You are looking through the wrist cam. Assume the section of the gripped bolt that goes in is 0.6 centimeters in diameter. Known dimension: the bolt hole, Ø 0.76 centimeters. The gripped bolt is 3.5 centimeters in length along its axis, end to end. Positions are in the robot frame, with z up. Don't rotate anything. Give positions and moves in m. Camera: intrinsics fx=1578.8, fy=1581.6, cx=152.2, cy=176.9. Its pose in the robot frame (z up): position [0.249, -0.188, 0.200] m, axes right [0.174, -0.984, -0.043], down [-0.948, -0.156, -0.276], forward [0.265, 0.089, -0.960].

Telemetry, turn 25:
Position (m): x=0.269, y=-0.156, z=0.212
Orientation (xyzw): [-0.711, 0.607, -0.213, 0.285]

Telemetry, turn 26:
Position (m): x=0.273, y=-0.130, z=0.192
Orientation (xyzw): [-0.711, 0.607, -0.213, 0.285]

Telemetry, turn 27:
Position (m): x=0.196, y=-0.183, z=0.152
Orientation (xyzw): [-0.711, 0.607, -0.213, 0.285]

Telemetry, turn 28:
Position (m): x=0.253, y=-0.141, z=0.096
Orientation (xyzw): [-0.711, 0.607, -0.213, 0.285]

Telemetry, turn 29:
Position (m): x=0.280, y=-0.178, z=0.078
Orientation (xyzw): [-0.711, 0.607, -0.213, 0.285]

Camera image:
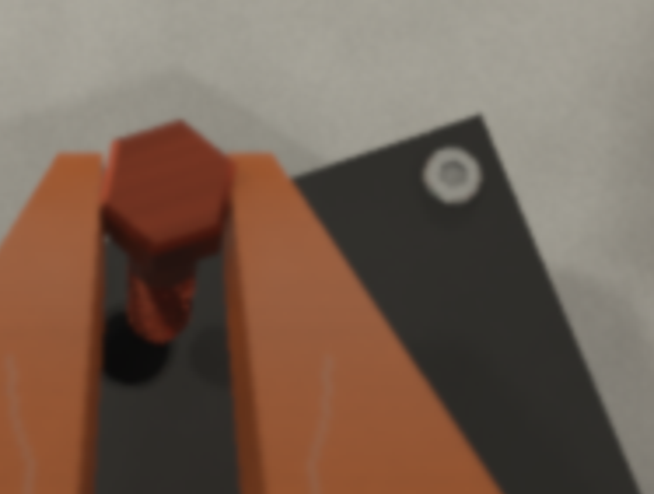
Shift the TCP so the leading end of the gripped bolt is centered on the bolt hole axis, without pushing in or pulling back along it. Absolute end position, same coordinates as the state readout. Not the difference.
x=0.278, y=-0.175, z=0.078
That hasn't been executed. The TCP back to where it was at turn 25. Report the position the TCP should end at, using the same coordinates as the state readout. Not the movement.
x=0.269, y=-0.156, z=0.212
